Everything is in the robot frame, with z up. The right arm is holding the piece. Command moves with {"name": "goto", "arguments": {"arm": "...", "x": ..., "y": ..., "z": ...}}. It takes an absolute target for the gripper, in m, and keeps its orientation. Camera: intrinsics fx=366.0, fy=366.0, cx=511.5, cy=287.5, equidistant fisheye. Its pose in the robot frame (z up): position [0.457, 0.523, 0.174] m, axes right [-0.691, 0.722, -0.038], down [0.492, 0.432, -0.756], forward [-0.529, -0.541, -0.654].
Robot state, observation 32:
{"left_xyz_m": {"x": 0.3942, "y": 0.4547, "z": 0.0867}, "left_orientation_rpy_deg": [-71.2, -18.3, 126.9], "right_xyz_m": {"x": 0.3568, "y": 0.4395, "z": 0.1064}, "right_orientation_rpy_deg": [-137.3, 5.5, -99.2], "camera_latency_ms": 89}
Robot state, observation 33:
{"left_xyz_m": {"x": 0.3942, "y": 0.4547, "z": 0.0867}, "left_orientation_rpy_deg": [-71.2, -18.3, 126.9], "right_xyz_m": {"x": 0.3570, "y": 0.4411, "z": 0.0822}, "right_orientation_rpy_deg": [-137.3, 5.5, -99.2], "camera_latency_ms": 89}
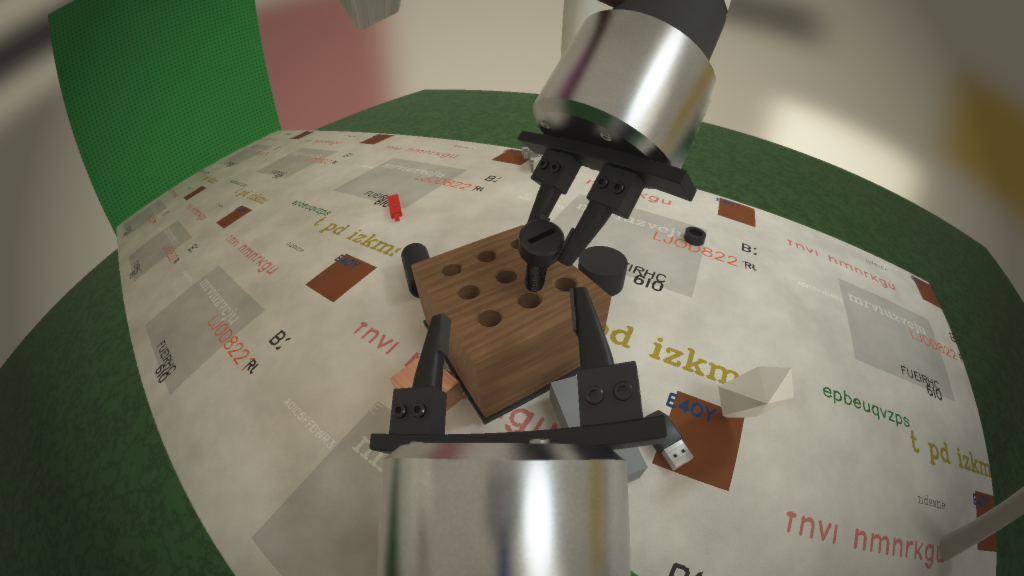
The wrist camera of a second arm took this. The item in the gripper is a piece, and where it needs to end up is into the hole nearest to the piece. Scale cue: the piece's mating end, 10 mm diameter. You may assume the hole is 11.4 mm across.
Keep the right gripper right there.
{"name": "goto", "arguments": {"arm": "right", "x": 0.3570, "y": 0.4411, "z": 0.0822}}
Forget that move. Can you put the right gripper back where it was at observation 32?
{"name": "goto", "arguments": {"arm": "right", "x": 0.3568, "y": 0.4395, "z": 0.1064}}
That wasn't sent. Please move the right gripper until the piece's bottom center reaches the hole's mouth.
{"name": "goto", "arguments": {"arm": "right", "x": 0.3640, "y": 0.4440, "z": 0.0781}}
